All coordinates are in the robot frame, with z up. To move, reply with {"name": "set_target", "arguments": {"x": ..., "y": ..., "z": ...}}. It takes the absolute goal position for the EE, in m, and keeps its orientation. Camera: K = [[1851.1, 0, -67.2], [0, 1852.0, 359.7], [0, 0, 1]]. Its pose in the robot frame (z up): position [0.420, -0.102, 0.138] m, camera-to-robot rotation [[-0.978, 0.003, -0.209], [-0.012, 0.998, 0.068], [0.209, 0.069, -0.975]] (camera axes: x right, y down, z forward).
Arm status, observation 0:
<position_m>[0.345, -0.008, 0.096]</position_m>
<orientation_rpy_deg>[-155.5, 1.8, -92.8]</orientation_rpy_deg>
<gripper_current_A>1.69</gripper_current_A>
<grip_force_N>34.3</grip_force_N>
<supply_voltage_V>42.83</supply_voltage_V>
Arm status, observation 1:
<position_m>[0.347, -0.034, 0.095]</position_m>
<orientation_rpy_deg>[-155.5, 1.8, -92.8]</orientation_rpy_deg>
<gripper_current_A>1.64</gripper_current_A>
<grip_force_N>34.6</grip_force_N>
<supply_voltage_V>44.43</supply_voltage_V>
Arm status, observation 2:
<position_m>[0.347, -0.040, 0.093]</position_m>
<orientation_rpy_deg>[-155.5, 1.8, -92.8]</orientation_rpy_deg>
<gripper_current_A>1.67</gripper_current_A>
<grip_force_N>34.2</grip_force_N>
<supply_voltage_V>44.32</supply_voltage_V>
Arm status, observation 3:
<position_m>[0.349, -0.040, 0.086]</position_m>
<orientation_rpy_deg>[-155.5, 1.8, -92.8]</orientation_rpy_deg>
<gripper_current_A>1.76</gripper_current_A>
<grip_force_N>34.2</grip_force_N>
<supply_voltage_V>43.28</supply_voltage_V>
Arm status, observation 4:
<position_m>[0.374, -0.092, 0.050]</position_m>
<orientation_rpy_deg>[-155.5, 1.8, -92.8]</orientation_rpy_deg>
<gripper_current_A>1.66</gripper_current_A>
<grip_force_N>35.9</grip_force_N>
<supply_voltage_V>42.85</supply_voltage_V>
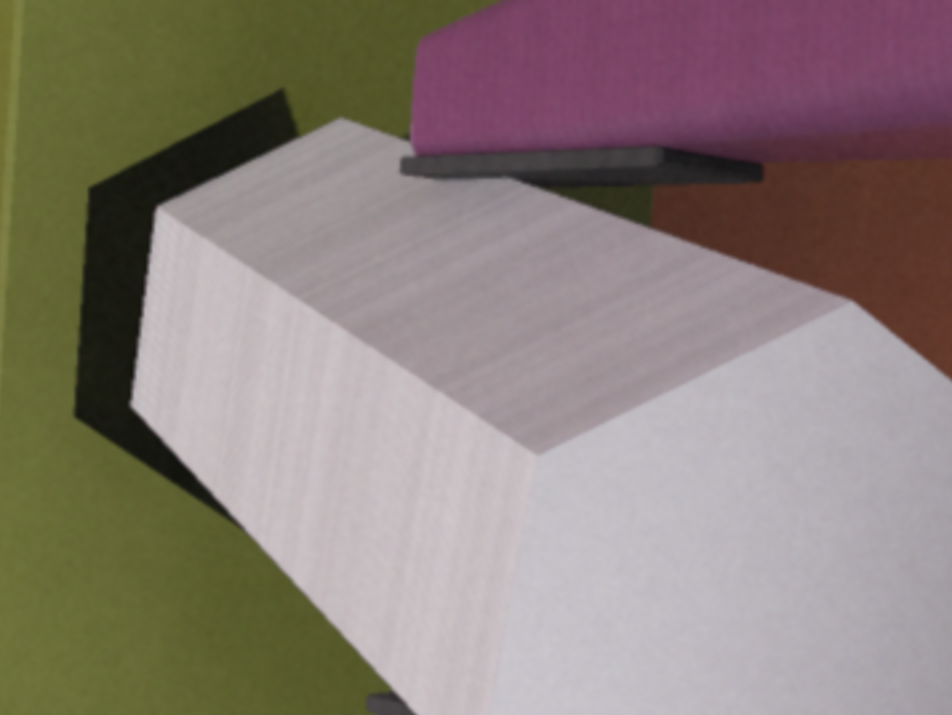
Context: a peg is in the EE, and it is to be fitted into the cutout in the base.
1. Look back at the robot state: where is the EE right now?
[0.374, -0.092, 0.050]

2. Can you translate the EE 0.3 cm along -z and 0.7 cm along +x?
{"name": "set_target", "arguments": {"x": 0.381, "y": -0.092, "z": 0.047}}

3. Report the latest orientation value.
[-155.5, 1.8, -92.8]
